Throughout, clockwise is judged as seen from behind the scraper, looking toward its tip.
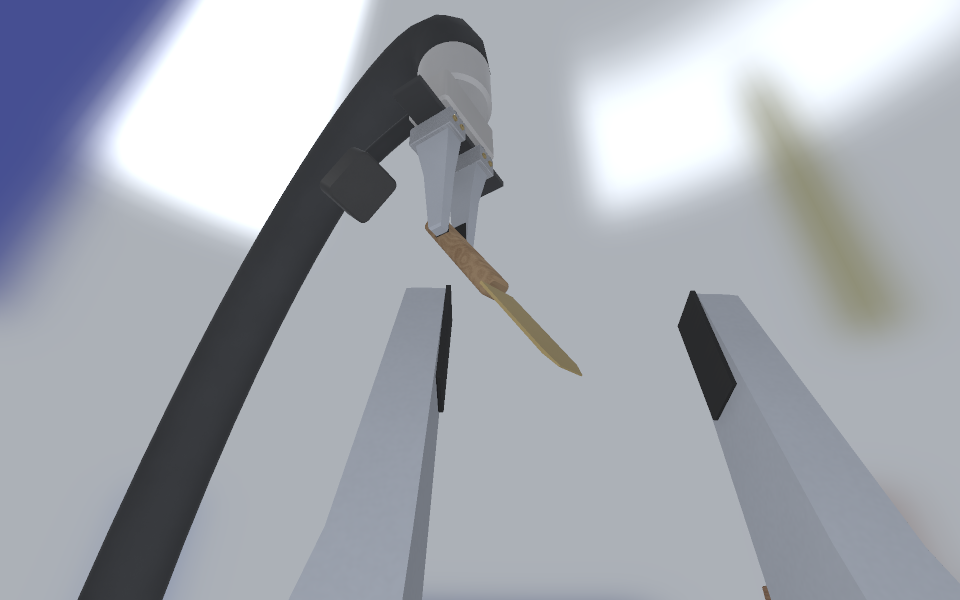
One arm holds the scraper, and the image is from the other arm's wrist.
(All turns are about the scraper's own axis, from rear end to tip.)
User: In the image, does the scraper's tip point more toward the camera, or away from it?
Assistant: Toward

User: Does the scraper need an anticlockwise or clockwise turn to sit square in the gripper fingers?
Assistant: Anticlockwise
